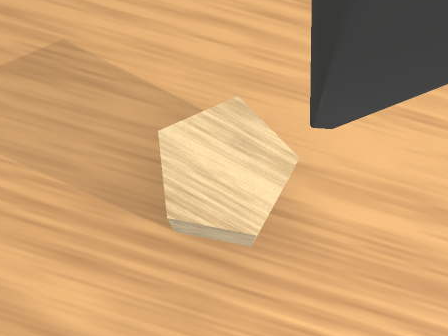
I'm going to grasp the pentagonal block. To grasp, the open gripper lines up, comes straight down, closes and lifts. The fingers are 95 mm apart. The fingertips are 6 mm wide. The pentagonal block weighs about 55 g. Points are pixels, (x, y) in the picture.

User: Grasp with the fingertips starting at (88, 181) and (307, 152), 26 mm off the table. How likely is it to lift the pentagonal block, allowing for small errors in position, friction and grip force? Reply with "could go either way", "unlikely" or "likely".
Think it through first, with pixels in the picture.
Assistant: Way in: clear.
The fingers overlap it by 14 mm from their tips.
Width at the pads: 51 mm
Once gripped, the pads press on it about 20° from head-on.
Weight: about 55 g
Center of mass: (223, 177), 5 mm horizontally from the middle of where it's gripped
The pads can hold that.
Answer: likely
